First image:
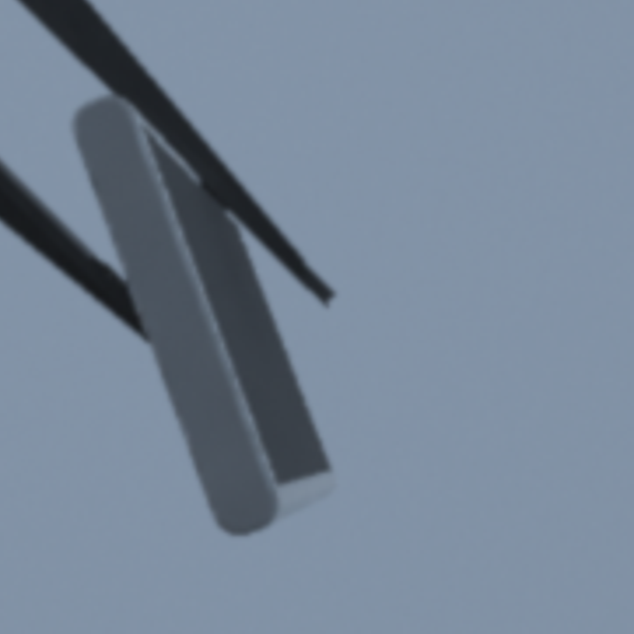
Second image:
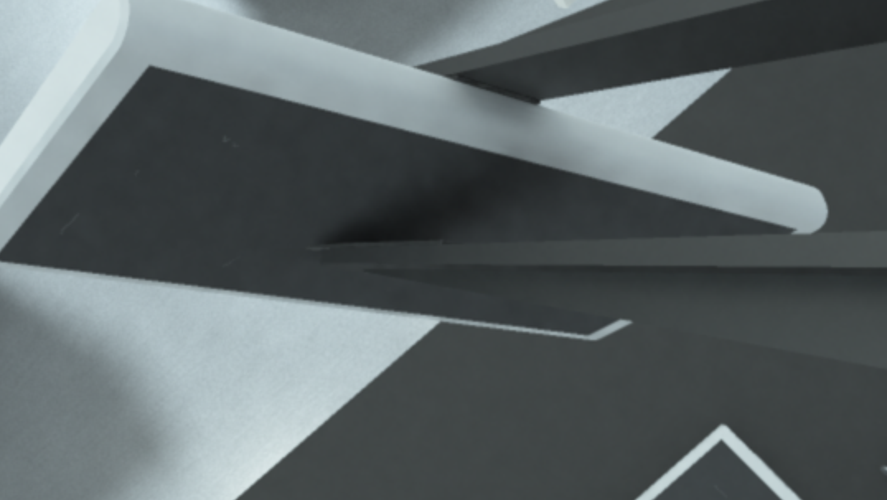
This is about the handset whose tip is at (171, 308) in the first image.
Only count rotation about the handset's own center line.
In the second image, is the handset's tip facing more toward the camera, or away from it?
Away
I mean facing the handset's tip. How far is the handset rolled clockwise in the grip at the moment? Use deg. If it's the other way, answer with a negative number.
24
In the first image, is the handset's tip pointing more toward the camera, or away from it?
Toward
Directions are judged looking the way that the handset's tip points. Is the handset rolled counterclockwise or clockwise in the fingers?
Counterclockwise
